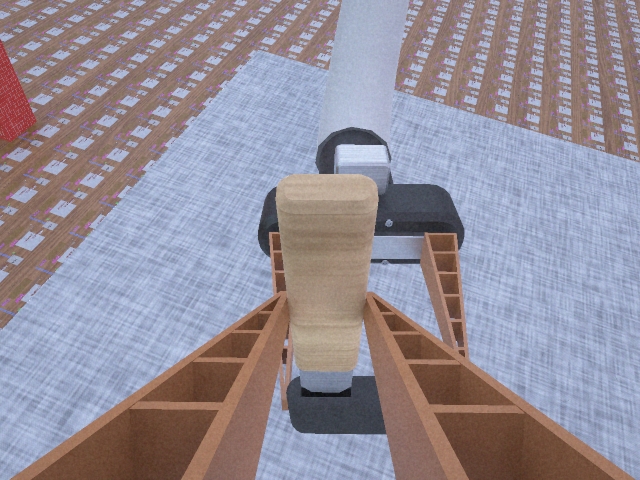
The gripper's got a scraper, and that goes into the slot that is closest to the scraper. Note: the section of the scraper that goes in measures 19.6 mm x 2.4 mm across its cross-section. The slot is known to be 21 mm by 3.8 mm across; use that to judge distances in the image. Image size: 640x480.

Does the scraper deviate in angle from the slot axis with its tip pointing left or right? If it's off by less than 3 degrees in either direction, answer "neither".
neither
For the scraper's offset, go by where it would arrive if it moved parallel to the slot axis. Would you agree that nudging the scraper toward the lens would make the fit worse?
Yes
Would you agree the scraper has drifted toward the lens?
Yes
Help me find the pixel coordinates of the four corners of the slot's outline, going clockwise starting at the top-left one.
[301, 387], [351, 388], [351, 396], [300, 396]
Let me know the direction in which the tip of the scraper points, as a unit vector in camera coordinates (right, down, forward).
[0.01, 0.63, 0.78]
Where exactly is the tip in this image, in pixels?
[326, 390]
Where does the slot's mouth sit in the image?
[326, 392]
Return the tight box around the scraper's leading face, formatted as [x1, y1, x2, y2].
[312, 389, 339, 392]
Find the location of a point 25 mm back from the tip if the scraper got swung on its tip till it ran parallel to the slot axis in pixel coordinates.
[326, 364]
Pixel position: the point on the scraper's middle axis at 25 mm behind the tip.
[326, 364]
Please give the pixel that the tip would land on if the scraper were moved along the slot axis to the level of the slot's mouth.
[326, 397]
